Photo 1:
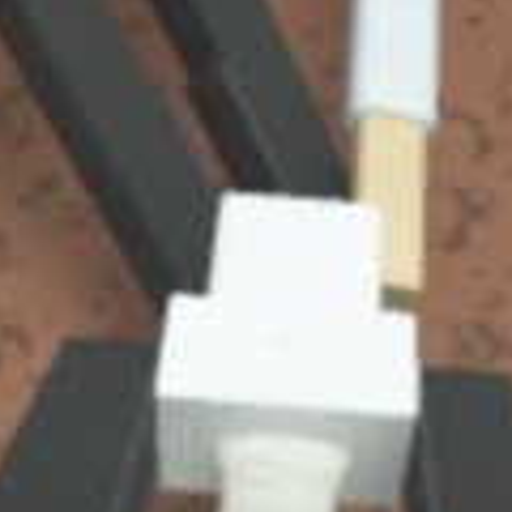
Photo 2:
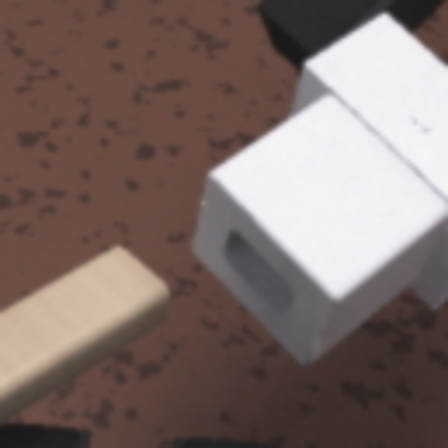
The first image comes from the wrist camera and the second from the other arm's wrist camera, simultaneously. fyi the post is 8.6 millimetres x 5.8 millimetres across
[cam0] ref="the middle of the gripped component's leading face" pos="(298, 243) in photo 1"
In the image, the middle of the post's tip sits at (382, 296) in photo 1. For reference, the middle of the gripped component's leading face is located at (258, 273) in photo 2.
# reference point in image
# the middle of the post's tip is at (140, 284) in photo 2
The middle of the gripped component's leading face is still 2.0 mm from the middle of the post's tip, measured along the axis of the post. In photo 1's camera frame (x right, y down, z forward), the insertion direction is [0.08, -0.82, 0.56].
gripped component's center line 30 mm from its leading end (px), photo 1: (280, 475)
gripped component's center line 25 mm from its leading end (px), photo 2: (432, 145)
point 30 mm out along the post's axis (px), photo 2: (329, 172)
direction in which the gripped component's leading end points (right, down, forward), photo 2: [-0.77, 0.54, -0.35]
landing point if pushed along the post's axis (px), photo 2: (242, 283)
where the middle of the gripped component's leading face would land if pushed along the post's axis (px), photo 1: (299, 228)
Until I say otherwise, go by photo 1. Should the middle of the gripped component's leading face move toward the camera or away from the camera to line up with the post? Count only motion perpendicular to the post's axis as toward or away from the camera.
away
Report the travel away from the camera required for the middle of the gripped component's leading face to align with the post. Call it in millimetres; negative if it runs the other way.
13.4
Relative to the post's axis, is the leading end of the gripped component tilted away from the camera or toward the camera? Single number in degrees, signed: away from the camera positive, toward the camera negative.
10
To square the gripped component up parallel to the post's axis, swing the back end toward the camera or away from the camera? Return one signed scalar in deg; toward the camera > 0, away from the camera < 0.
-10
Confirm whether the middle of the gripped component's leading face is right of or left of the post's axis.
left
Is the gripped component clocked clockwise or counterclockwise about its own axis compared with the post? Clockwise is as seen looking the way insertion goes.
counterclockwise
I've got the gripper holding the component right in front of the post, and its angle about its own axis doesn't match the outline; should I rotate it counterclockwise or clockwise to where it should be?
Rotate it 11° clockwise.
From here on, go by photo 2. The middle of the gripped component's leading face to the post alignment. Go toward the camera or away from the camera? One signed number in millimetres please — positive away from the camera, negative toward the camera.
15.9
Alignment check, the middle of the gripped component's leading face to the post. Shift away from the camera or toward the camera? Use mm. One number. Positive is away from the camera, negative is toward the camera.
15.9
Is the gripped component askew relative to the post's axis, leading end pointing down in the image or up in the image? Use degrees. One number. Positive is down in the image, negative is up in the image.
4
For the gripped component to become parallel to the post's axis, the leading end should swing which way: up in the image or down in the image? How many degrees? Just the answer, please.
up, 4 degrees
